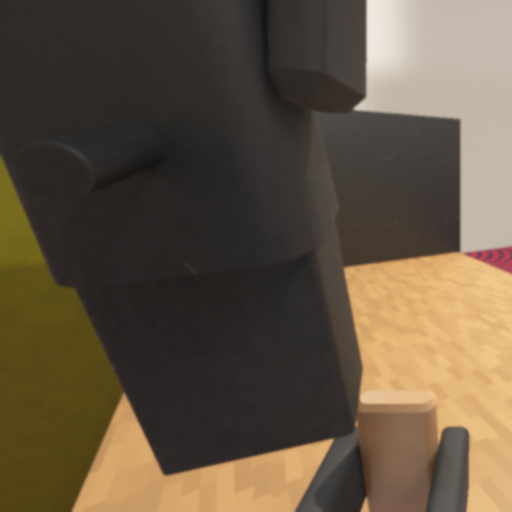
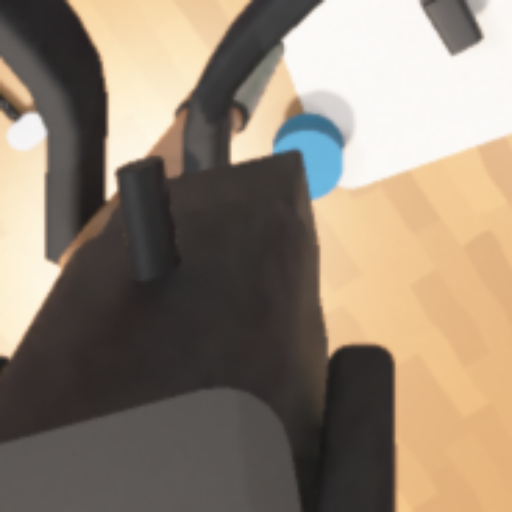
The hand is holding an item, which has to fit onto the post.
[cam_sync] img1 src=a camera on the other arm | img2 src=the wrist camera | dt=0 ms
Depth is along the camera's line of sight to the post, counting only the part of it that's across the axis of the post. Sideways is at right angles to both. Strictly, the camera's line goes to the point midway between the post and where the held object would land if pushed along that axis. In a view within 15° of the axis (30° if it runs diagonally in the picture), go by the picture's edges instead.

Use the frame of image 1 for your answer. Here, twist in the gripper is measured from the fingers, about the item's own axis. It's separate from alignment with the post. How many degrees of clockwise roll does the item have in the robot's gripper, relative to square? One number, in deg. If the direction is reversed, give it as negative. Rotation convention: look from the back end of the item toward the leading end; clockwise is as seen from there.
-12

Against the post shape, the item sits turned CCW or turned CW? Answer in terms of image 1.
CCW

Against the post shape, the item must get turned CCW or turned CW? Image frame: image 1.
CW

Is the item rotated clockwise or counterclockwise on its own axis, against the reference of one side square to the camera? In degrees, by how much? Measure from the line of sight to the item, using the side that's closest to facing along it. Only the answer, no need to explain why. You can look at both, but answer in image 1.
clockwise, 24 degrees

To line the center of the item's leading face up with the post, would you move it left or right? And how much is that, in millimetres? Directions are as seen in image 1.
right, 14.5 mm

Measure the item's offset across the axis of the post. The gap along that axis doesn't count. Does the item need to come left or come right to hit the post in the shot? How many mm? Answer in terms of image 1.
Right, 14.5 mm

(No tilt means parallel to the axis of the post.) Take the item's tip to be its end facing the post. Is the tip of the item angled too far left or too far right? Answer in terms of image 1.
Too far right

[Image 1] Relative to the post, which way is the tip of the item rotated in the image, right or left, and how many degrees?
Right, 3 degrees
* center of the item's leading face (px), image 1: (277, 414)
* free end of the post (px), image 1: (395, 397)
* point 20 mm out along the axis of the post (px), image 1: (385, 276)
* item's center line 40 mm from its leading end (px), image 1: (177, 83)
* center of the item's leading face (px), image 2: (223, 220)
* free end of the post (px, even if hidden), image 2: (110, 267)
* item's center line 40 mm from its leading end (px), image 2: (167, 416)
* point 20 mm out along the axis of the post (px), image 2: (51, 355)
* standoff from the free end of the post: 3.7 mm
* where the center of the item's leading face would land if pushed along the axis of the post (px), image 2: (228, 209)
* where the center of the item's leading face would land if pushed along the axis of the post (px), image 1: (282, 435)

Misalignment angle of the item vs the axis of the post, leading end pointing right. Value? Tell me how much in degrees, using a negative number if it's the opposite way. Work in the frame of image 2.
-2

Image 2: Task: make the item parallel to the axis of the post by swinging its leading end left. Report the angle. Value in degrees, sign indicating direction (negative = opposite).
-2
